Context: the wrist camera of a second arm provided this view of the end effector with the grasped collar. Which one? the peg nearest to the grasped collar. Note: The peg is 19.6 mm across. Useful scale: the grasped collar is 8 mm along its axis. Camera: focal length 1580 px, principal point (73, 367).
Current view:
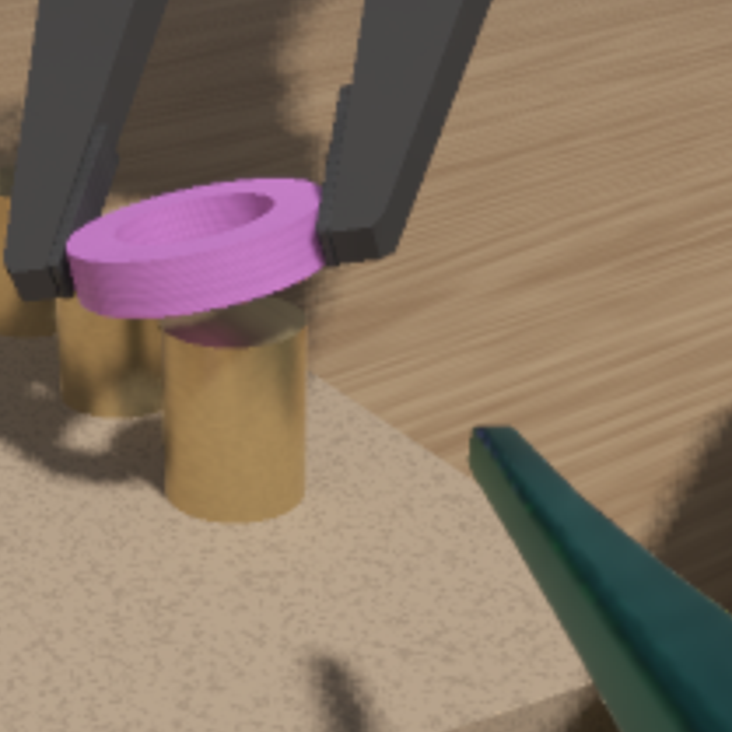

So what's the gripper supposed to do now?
Swing the grasped collar's rear end 10° right and 4° closer to the camera, pivoting on its bottom. Shift the grasped collar 4 mm right and 2 mm farther from the camera. Then guide it straight on.
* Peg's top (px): (233, 319)
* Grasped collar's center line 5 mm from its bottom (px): (197, 236)
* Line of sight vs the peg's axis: 68°
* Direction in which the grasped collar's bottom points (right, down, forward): [0.22, 0.92, 0.31]
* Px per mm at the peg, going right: 7.5
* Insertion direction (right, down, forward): [0.05, 0.92, 0.40]
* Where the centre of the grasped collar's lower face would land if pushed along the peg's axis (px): (206, 326)
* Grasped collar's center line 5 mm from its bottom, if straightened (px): (204, 236)
